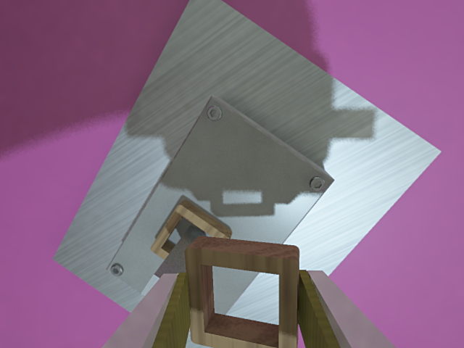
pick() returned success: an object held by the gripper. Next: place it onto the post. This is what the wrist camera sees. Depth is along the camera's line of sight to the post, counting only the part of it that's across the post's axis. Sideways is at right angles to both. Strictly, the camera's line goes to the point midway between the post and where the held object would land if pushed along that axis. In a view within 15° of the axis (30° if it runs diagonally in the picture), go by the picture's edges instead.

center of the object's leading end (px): (246, 287)
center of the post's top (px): (158, 291)
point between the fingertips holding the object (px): (243, 295)
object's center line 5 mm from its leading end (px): (241, 298)
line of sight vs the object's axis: 36.5°
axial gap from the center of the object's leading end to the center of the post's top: 9.8 mm
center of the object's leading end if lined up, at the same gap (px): (145, 312)
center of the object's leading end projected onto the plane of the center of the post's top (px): (249, 268)
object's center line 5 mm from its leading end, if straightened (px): (244, 299)
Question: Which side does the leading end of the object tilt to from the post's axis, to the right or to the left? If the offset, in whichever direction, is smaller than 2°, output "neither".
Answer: right
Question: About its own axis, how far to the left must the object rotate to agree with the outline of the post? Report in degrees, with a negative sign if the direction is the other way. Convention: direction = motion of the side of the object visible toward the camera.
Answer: -35.7
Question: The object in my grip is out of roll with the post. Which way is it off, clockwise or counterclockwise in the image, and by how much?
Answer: Counterclockwise, by 35.7°.
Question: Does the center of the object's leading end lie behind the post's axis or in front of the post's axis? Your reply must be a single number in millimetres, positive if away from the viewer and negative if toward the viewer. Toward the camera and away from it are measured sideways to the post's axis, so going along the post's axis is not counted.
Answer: -21.9
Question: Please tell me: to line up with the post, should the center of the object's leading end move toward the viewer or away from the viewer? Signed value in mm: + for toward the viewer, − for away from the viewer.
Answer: -21.9
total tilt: 8.9°
